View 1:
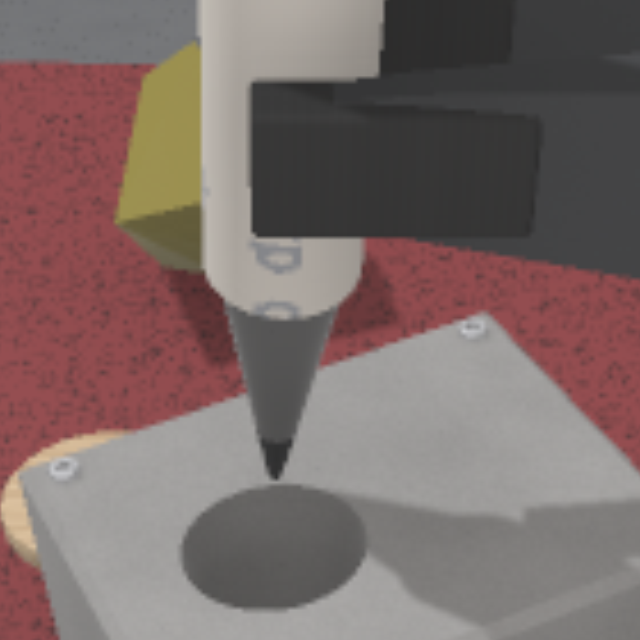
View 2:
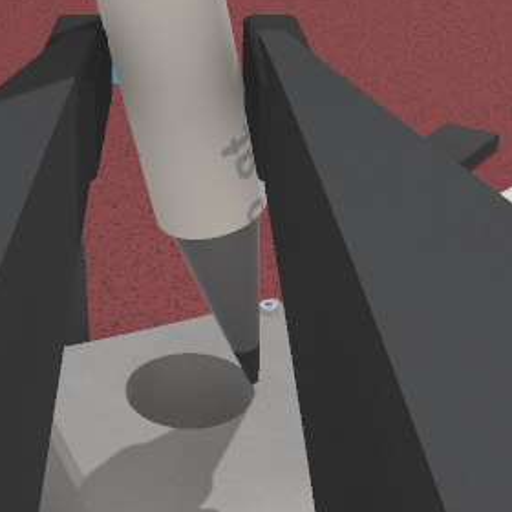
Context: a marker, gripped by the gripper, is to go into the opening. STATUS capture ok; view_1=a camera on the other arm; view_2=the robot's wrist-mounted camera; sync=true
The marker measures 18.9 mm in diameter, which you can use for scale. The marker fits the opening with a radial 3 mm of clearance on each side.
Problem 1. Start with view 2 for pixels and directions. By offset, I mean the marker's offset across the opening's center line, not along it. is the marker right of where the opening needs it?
yes
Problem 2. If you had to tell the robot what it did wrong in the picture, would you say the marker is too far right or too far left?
I'd say it's too far right.
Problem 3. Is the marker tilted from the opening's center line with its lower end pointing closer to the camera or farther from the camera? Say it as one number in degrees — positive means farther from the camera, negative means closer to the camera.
7.8
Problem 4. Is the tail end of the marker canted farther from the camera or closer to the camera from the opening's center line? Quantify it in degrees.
Closer, 7.8°
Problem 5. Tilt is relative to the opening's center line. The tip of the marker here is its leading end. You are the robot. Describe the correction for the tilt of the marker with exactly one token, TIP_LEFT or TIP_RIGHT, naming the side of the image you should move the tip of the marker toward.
TIP_LEFT
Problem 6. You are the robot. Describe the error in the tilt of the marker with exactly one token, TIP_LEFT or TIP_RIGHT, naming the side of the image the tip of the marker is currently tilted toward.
TIP_RIGHT
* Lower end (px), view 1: [275, 473]
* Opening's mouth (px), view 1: [274, 545]
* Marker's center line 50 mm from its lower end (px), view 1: [284, 209]
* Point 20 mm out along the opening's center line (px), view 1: [258, 427]
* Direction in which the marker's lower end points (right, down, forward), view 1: [-0.06, 0.58, 0.81]
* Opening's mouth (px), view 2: [189, 388]
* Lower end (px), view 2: [254, 380]
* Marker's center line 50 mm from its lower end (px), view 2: [201, 164]
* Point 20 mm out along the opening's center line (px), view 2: [190, 303]
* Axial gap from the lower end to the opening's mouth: 2.1 mm
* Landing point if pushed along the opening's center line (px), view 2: [253, 388]
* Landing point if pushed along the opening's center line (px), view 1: [276, 485]
